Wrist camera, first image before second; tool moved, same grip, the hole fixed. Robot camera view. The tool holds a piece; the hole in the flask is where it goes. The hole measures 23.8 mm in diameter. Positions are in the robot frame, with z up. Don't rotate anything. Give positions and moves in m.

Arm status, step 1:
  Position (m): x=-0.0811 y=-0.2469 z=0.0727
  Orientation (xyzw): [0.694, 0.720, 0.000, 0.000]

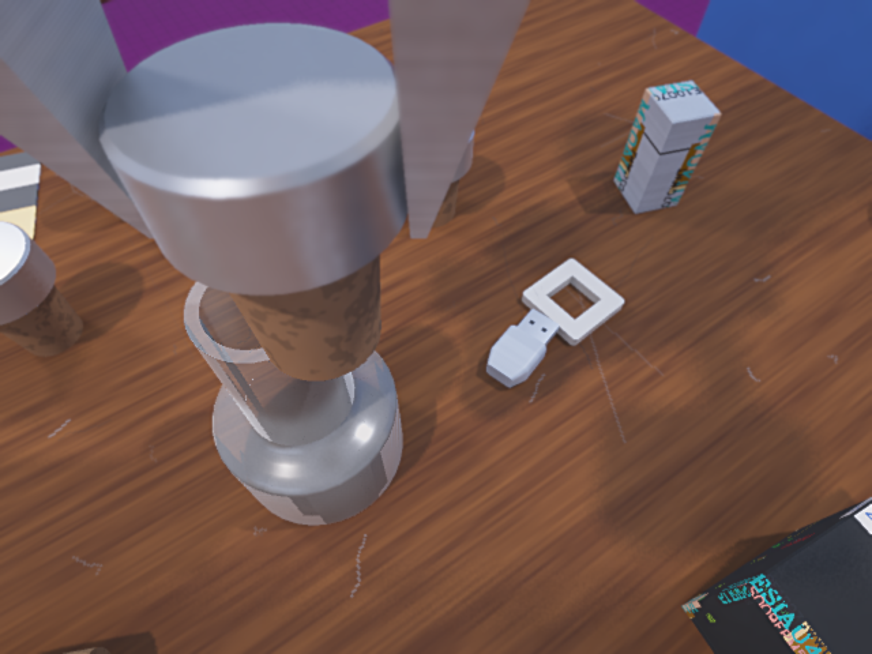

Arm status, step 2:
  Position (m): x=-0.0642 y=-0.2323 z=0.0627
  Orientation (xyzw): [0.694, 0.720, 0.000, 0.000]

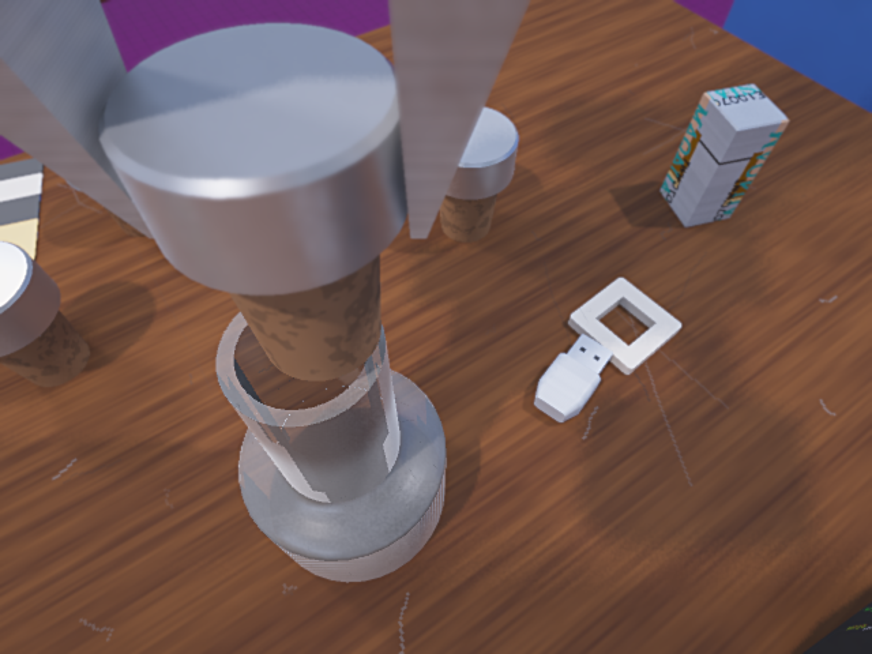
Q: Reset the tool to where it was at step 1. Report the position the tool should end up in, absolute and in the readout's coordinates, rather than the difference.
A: x=-0.0811 y=-0.2469 z=0.0727
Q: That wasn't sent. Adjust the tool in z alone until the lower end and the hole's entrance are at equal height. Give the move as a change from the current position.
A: x=0.0000 y=0.0000 z=-0.0041
